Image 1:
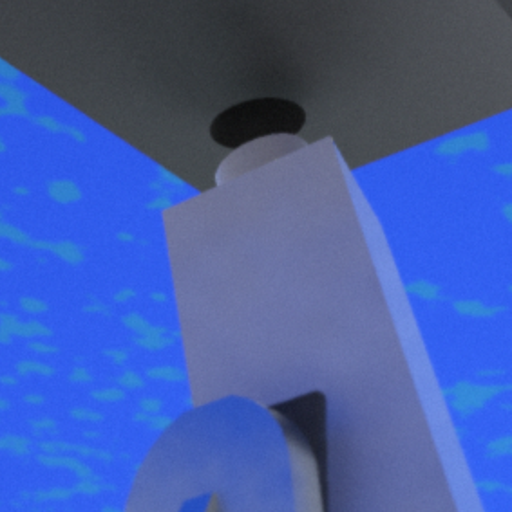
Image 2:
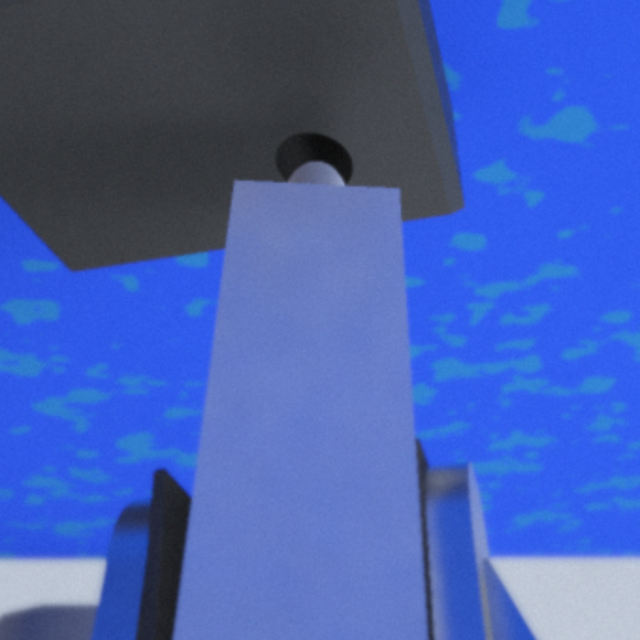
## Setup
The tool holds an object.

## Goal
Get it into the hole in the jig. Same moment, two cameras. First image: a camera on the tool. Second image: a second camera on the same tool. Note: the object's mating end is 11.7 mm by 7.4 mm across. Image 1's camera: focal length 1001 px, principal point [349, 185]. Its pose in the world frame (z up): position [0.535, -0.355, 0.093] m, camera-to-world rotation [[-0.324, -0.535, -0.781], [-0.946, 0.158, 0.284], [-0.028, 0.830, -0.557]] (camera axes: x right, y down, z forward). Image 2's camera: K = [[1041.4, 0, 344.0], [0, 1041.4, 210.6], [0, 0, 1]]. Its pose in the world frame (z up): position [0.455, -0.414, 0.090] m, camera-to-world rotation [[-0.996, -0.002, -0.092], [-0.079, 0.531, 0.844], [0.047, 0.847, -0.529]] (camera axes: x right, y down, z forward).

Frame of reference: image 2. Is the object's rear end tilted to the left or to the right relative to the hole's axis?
Left

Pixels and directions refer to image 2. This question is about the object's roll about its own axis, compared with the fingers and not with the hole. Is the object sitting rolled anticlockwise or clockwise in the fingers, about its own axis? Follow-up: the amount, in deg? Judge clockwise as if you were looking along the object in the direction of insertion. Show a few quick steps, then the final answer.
Across its leading end, its midline runs from [285, 198] to [344, 201]
Square in the fingers, that would run from [285, 204] to [344, 194]
So it's rolled about 16° clockwise
Answer: Clockwise, 16°

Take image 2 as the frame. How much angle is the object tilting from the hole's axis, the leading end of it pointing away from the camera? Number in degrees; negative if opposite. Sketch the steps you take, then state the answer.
If it were straight, the object would be seen about 57° from end-on
It's seen about 39° from end-on
Its rear end leans 57 - 39 = 18° nearer to the camera, so its leading end points further from the camera
Answer: 18

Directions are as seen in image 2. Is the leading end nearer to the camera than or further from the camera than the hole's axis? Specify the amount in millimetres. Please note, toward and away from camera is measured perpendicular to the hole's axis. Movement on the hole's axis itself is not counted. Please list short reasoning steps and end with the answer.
Image 2: leading end at [315, 199], hole at [314, 164]
Image 1: leading end at [261, 160], hole at [257, 124]
Let g be the gap along the axis, d the offset away from image 2's camera, and s the offset to the right in image 2
s ≈ -0.1 mm
In image 2 it looks 4.1 mm out along the axis: 0.82 g + 0.57 d = 4.1
In image 1 it looks 0.9 mm across the axis (right is positive): -0.86 d + 0.52 s = 0.9
Solving: g = 5.8 mm, d = -1.1 mm
Answer: Nearer, 1.1 mm

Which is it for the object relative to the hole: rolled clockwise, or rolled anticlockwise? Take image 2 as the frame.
Clockwise

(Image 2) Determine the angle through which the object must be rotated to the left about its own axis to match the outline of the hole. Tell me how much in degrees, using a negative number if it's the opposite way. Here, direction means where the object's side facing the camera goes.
16
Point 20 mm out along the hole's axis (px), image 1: [242, 267]
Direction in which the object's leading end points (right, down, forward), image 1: [-0.24, -0.70, 0.67]
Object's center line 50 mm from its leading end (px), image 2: [300, 596]
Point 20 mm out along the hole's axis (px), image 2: [320, 314]
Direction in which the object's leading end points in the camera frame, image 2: [0.00, -0.64, 0.77]
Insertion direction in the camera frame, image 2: [-0.05, -0.85, 0.53]
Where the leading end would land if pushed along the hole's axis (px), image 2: [313, 159]
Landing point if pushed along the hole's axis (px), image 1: [264, 122]

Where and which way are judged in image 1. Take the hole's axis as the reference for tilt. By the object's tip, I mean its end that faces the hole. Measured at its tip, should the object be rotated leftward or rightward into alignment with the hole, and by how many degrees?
Rightward, 14°

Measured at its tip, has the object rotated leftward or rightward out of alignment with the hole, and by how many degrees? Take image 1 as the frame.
Leftward, 14°
